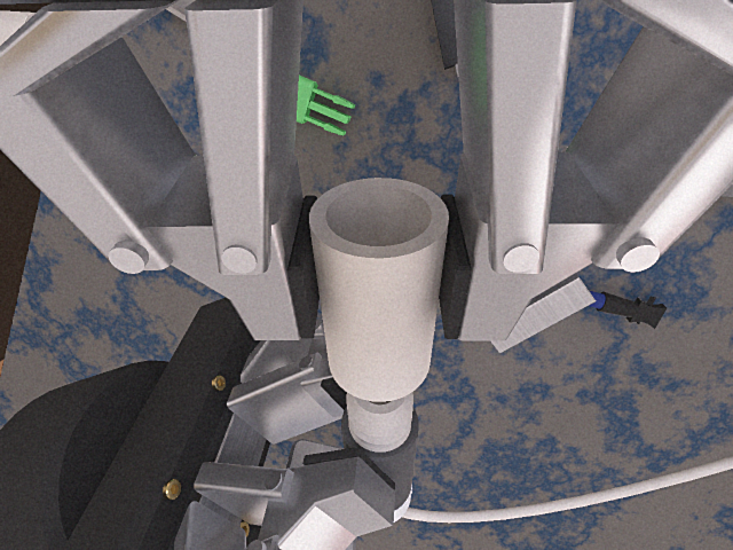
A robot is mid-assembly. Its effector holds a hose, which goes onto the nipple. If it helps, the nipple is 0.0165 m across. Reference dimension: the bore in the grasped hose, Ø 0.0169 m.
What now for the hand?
It's lined up and straight, so slide it straight on.
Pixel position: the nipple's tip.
(379, 389)
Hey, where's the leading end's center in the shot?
(379, 357)
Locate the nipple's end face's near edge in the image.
(379, 413)
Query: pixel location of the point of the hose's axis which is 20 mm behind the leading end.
(378, 292)
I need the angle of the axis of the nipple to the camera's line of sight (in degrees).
32
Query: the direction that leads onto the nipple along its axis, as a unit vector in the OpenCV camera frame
[0.02, 0.74, 0.68]
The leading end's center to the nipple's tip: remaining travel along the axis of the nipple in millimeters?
12.5 mm
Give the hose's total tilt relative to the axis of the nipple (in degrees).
0
